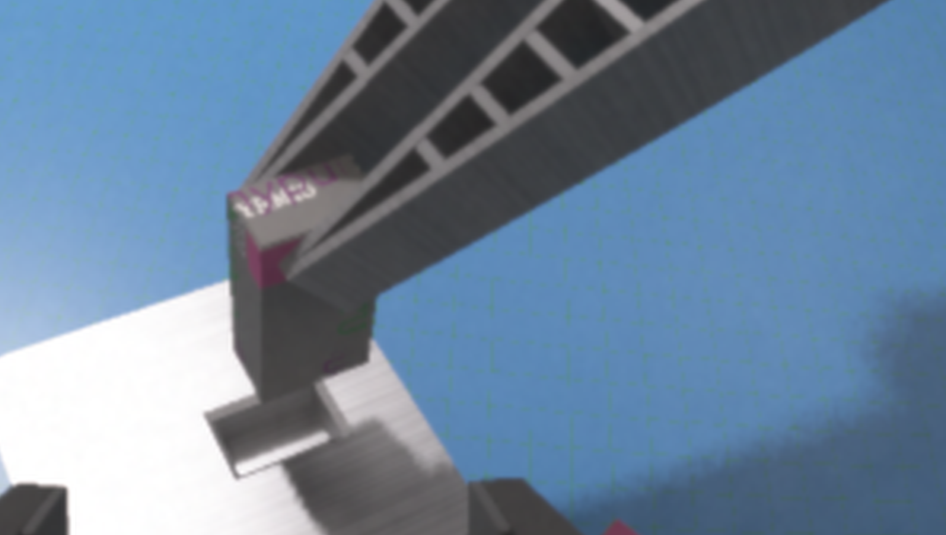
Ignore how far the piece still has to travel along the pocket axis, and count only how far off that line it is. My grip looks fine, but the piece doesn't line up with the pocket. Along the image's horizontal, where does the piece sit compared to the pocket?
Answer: To the right of it.
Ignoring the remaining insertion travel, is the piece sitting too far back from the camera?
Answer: Yes.
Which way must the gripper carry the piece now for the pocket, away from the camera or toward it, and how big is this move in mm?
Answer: Toward the camera, 2 mm.
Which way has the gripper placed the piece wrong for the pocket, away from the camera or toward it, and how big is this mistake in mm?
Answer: Away from the camera, 2 mm.
